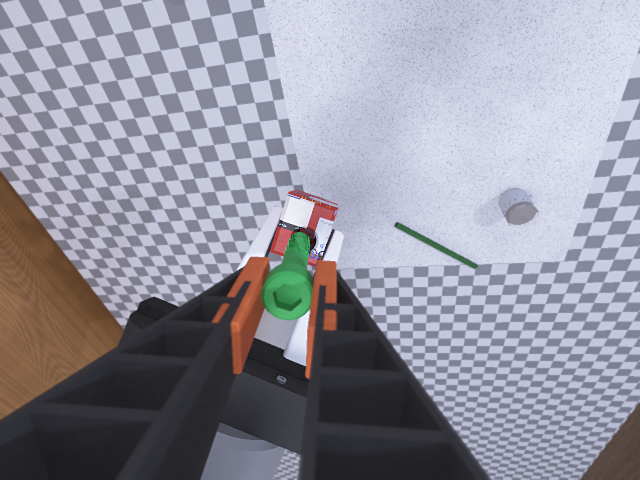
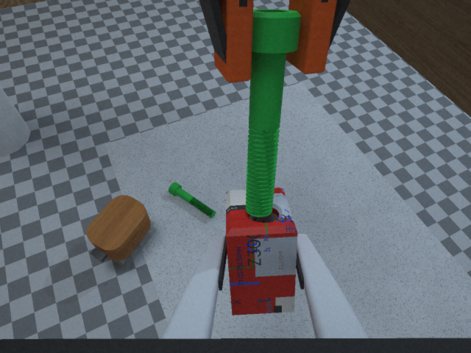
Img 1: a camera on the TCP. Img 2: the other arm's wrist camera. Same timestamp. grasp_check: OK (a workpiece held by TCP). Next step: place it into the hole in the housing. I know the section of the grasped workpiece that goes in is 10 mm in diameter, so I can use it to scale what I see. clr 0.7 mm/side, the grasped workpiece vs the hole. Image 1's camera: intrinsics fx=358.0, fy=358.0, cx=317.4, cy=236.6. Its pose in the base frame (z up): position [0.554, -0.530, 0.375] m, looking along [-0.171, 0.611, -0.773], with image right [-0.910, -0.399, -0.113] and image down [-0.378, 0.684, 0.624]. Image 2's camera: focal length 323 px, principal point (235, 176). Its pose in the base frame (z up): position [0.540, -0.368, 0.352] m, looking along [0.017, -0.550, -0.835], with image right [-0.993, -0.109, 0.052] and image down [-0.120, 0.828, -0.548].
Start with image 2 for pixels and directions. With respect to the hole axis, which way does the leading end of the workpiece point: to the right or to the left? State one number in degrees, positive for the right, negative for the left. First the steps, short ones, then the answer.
Leading end at (258, 209)
50 mm back along its center line: (267, 67)
If it were straight, that would be at (255, 65)
The difference has a component of 12.0 px to the right
At about 3.49 px/mm, that's 12.0 / 3.49 = 3.4 mm
Its tail end leans asin(3.4 / 50) = 4° that way, so its leading end points to the left
So: -4
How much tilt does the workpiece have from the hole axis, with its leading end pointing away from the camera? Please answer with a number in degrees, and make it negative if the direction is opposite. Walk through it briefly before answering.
If it were straight, the workpiece would be seen about 57° from end-on
It's seen about 53° from end-on
Its tail end leans 57 - 53 = 4° nearer to the camera, so its leading end points further from the camera
So: 4
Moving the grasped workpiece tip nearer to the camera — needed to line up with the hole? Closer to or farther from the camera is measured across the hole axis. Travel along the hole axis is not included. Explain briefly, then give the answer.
Leading end at (258, 209), hole at (263, 211)
Gap along the axis ≈ 1.7 mm
Pushed straight in, it lands at (258, 213)
Its miss has a component of 1.8 px nearer to the camera
Scale that way ≈ 1.52 px/mm
Offset = 1.8 / 1.52 = 1.2 mm
So: No
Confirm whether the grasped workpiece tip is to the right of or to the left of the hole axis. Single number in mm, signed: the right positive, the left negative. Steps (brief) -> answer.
Leading end at (258, 209), hole at (263, 211)
Gap along the axis ≈ 1.7 mm
Pushed straight in, it lands at (258, 213)
Its miss has a component of 4.8 px to the left
Scale that way ≈ 2.74 px/mm
Offset = 4.8 / 2.74 = 1.8 mm
So: -1.8
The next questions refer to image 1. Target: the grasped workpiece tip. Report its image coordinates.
(299, 241)
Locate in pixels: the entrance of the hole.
(304, 240)
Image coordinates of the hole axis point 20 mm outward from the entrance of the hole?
(300, 248)
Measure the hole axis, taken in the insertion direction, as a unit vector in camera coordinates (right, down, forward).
[0.04, -0.15, 0.99]
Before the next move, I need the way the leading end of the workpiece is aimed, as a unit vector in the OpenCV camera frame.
[0.00, -0.24, 0.97]
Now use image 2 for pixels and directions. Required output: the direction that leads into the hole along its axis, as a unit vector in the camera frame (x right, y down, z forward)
[0.05, 0.89, 0.46]
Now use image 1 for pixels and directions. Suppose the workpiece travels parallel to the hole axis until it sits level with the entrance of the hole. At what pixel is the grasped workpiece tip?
(299, 241)
